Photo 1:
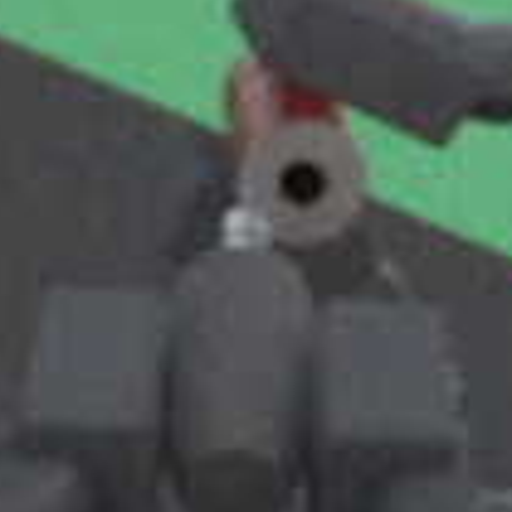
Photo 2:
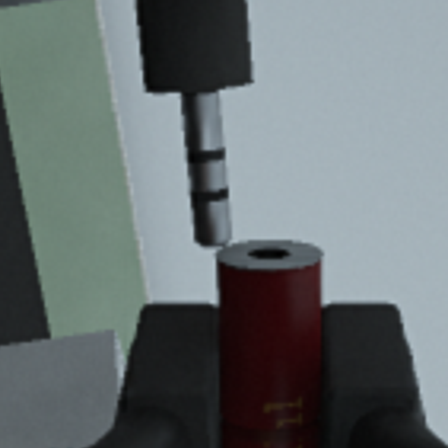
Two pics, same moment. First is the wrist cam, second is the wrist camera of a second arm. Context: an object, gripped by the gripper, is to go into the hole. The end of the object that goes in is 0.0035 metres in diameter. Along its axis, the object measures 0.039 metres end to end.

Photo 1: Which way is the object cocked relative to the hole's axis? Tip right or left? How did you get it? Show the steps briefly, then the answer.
Tip at (245, 227)
30 mm back along its center line: (236, 420)
If it were straight, that would be at (279, 403)
The difference has a component of 45.5 px left
At about 16.29 px/mm, that's 45.5 / 16.29 = 2.8 mm
Its tail end leans asin(2.8 / 30) = 5° that way, so its tip points right
Answer: right
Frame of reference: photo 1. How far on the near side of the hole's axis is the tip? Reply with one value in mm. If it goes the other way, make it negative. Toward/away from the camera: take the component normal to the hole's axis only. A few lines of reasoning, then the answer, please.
Photo 1: tip at (245, 227), hole at (302, 183)
Photo 2: tip at (214, 245), hole at (269, 254)
Let g be the gap along the axis, d the offset away from photo 1's camera, and s the offset to the right in photo 1
s ≈ -5.0 mm
In photo 1 it looks 2.0 mm out along the axis: 0.35 g + 0.93 d + 0.05 s = 2.0
In photo 2 it looks 0.9 mm out along the axis: 0.96 g - 0.18 d - 0.2 s = 0.9
Solving: g = 0.3 mm, d = 2.3 mm
Answer: -2.3
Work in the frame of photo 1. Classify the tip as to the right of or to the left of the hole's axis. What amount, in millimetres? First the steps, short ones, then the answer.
Tip at (245, 227), hole at (302, 183)
Gap along the axis ≈ 0.3 mm
Pushed straight in, it lands at (244, 226)
Its miss has a component of 66.6 px left
Scale that way ≈ 13.3 px/mm
Offset = 66.6 / 13.3 = 5.0 mm
Answer: left, 5.0 mm
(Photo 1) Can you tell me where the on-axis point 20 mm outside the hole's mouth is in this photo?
(332, 286)
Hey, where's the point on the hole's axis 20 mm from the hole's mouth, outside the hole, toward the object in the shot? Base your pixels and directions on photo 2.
(267, 20)
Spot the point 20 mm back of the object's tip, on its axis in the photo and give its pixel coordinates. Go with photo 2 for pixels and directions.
(192, 15)
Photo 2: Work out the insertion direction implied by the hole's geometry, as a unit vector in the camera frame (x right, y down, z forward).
[0.01, 0.93, 0.38]
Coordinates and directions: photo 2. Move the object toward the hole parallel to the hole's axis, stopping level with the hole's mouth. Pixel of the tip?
(214, 247)
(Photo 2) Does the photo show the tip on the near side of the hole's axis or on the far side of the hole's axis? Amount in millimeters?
far side, 2.4 mm
